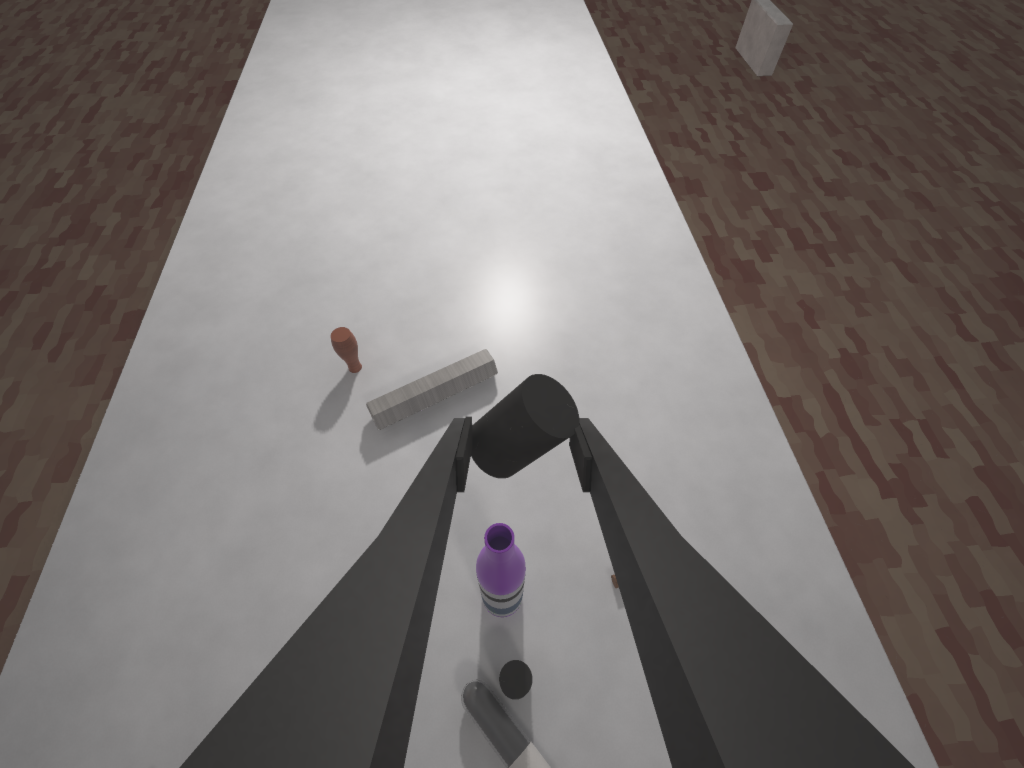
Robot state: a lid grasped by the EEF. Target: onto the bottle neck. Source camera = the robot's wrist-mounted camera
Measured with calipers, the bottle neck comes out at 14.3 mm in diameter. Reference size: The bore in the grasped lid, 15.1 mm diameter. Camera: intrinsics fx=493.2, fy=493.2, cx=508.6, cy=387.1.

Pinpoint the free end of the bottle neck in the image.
(499, 537)

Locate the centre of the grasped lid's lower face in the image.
(494, 448)

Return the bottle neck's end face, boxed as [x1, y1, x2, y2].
[484, 522, 514, 553]

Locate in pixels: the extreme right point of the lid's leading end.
(520, 455)

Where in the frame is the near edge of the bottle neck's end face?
(500, 553)

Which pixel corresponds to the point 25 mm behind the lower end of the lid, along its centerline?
(543, 410)

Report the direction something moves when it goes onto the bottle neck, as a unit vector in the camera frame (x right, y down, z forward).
[0.00, 0.55, 0.84]

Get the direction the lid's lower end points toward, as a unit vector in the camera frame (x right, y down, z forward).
[-0.57, 0.50, 0.65]

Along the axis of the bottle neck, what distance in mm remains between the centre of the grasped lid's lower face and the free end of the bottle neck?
93.8 mm

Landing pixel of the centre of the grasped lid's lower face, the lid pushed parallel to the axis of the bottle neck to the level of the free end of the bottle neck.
(499, 538)

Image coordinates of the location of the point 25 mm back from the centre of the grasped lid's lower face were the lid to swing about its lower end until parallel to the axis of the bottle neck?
(492, 407)

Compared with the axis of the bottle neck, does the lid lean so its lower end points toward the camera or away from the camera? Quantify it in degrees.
toward, 2°

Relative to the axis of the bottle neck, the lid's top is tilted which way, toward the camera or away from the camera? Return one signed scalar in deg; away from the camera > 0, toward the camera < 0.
2

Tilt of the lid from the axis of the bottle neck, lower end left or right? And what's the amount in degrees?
left, 35°

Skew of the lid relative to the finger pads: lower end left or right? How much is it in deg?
left, 35°

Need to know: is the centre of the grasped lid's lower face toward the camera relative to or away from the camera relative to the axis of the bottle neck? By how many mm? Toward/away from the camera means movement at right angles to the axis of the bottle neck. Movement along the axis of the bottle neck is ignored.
toward, 0.2 mm
